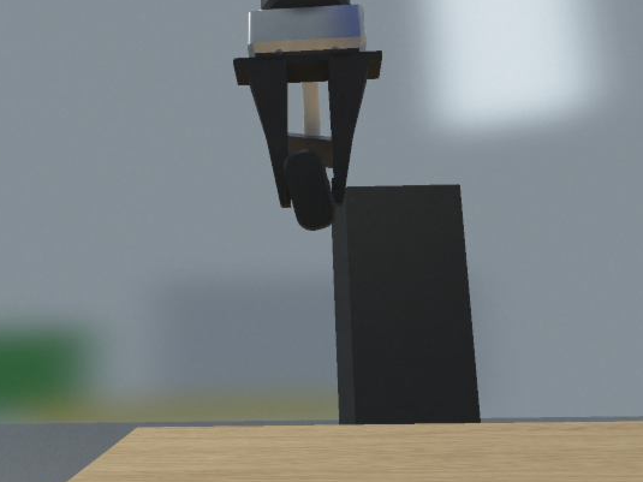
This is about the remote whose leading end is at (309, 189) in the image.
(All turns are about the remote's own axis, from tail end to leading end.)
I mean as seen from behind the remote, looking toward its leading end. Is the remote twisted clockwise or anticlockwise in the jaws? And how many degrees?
clockwise, 13.5 degrees
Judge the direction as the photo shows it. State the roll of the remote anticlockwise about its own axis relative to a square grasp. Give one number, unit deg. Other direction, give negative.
13.5
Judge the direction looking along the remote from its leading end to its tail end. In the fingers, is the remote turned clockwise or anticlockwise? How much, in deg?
anticlockwise, 13.5 degrees
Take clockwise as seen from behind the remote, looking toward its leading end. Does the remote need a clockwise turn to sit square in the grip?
no
